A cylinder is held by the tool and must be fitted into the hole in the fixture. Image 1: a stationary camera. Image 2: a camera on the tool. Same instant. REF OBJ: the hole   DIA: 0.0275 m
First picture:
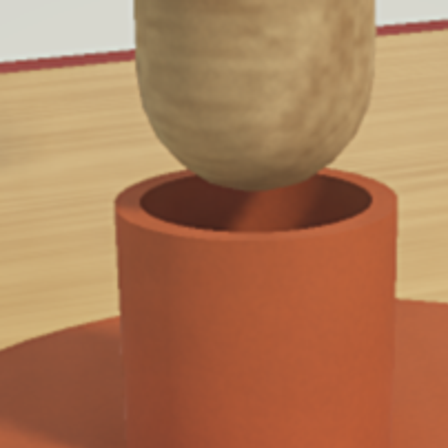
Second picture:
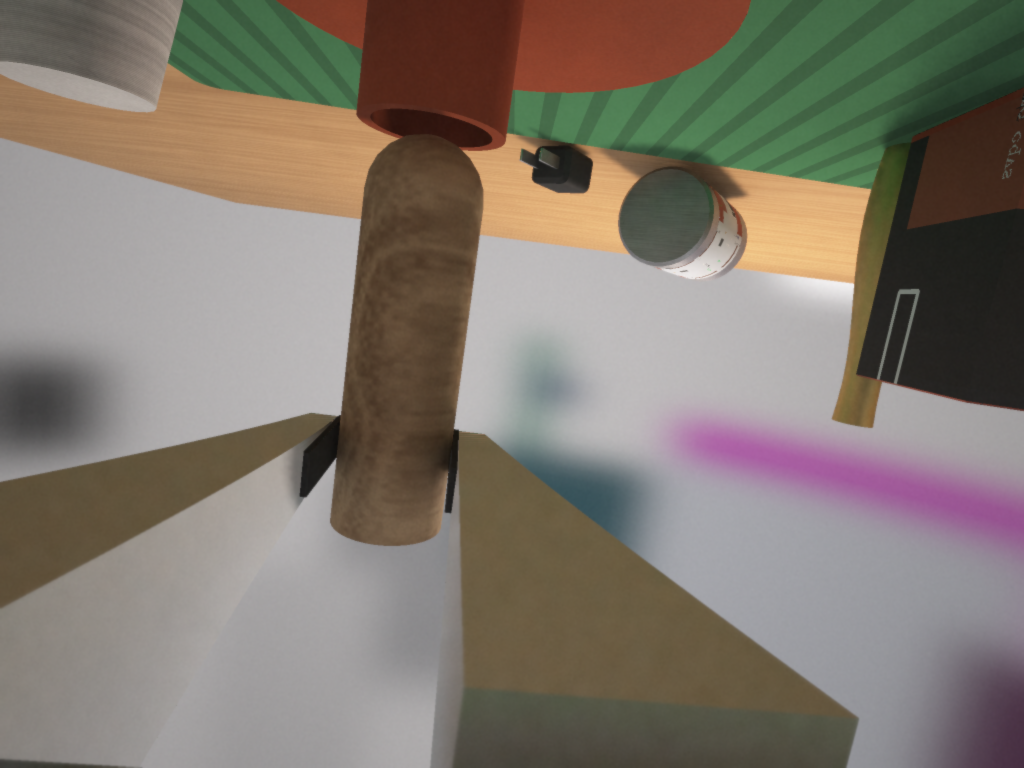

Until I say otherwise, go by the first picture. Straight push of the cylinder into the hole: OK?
Yes. It's lined up and straight, so push it straight in.
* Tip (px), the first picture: [257, 185]
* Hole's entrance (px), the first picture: [256, 199]
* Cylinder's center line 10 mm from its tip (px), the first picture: [255, 99]
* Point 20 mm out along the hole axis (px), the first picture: [253, 25]
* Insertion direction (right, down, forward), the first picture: [0.01, 0.89, 0.45]
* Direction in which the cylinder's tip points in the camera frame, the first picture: [0.01, 0.89, 0.45]
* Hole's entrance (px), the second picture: [432, 129]
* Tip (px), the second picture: [432, 137]
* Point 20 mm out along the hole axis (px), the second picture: [421, 220]
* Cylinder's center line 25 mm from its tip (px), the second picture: [418, 249]
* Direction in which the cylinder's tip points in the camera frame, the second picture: [0.14, -0.98, -0.15]
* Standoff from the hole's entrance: 2 mm
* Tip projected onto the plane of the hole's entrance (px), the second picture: [432, 129]
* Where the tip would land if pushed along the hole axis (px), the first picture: [257, 199]
